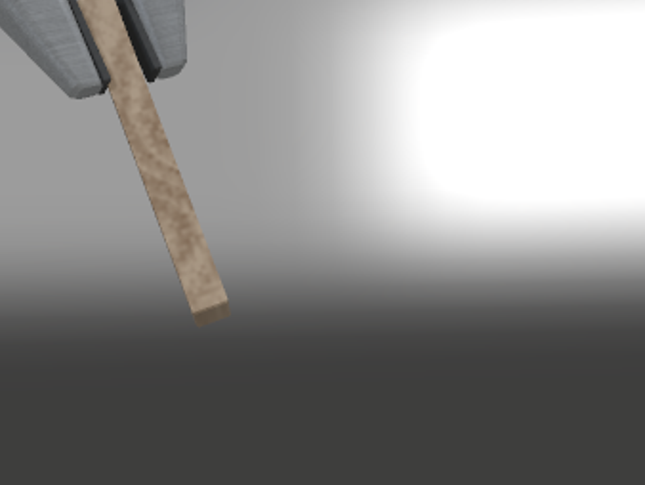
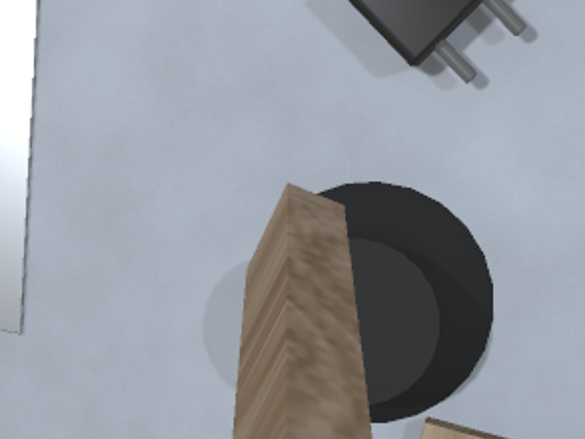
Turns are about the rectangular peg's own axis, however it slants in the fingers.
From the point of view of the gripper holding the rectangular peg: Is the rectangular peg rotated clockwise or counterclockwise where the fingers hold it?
clockwise

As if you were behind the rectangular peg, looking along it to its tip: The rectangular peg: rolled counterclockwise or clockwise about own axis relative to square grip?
clockwise
